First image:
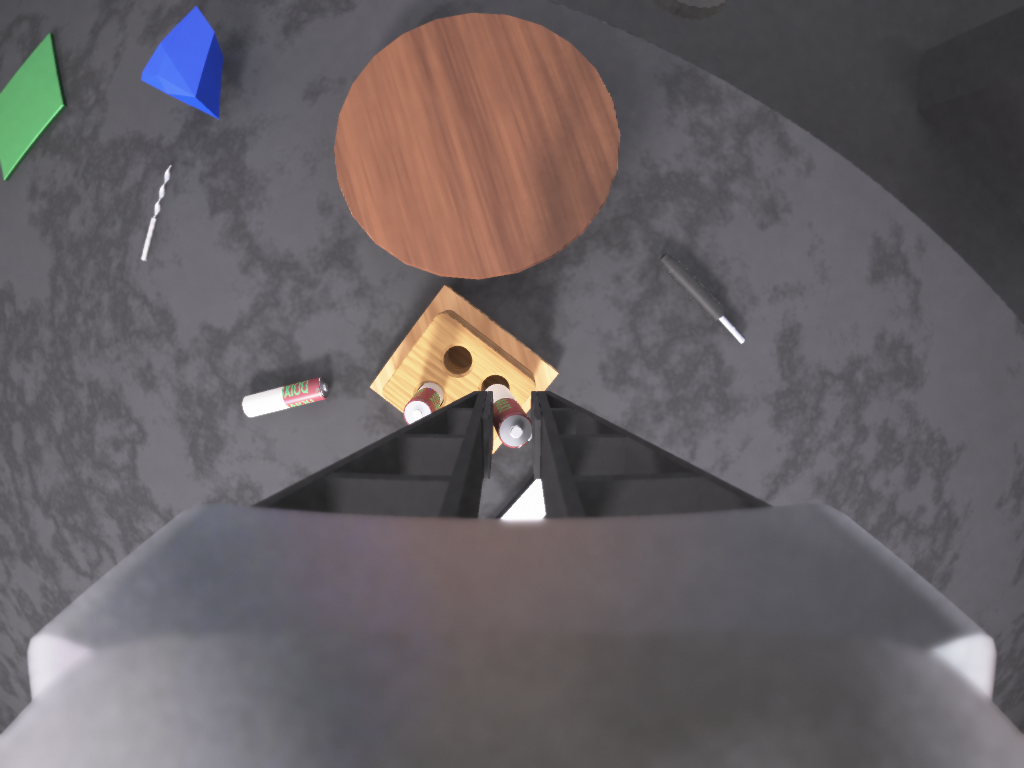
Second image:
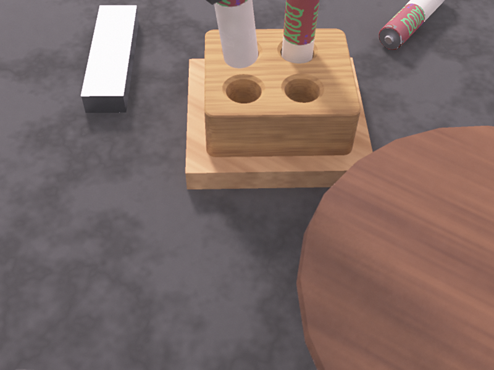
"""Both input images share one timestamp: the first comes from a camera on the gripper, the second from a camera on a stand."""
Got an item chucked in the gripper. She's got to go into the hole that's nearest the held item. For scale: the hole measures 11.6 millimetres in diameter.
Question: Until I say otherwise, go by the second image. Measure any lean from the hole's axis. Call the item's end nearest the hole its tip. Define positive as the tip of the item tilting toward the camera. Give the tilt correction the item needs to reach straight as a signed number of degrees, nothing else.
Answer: 6
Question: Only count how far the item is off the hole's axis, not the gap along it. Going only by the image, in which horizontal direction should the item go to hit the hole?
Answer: Rightward
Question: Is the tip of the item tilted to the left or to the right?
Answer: The tip is tilted to the right.
